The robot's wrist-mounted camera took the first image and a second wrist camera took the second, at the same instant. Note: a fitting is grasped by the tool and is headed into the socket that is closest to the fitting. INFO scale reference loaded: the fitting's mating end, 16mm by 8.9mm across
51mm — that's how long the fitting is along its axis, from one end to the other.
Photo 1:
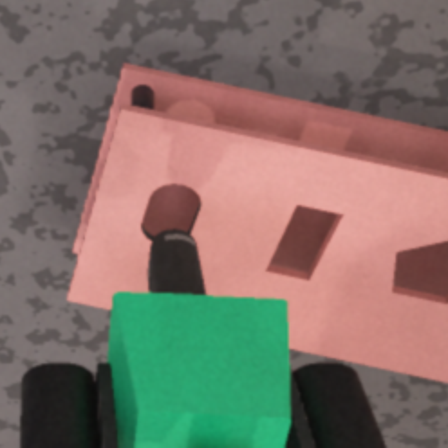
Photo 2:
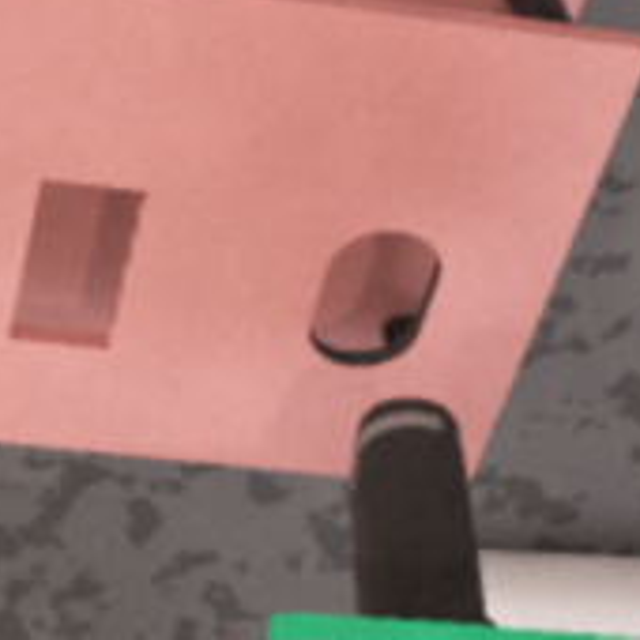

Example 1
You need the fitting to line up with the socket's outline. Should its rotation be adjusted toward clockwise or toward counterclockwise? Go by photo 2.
It should be adjusted toward clockwise.

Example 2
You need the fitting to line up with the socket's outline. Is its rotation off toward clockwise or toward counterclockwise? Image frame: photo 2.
It's off toward counterclockwise.

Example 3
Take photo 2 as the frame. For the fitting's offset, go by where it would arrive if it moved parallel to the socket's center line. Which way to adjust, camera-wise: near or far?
Near.

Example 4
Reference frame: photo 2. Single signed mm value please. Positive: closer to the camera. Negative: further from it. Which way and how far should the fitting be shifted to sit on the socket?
2.8

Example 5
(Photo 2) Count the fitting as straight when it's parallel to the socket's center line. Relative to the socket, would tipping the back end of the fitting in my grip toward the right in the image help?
Yes

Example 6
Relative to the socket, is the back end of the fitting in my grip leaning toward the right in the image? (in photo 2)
No
